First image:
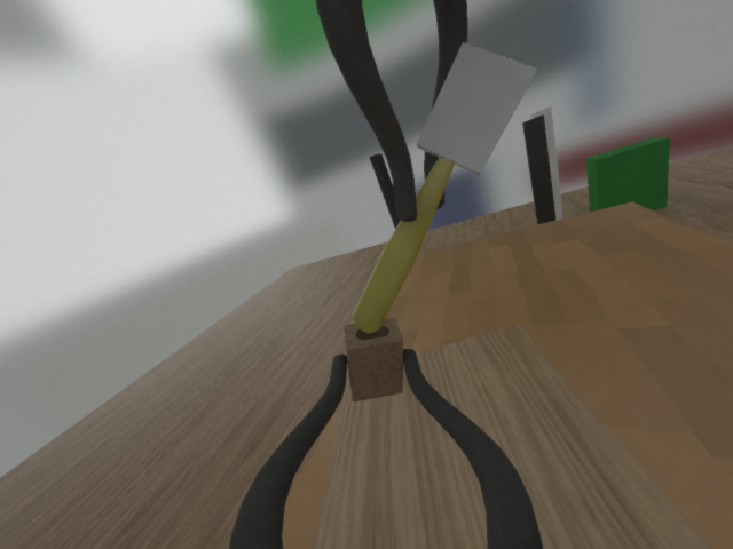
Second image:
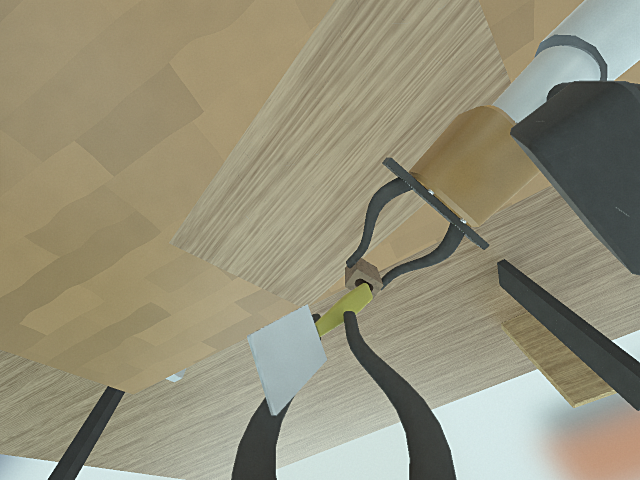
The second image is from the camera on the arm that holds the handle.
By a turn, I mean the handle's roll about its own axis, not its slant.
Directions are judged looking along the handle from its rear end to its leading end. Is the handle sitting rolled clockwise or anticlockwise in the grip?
Anticlockwise
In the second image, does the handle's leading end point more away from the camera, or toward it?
Away
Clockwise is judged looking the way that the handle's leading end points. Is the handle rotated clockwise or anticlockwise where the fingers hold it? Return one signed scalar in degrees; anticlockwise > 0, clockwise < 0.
+19
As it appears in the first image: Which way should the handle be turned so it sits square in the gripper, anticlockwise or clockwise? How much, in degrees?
Clockwise, 19 degrees
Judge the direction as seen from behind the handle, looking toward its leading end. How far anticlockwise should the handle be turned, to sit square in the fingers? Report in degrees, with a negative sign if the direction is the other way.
-19
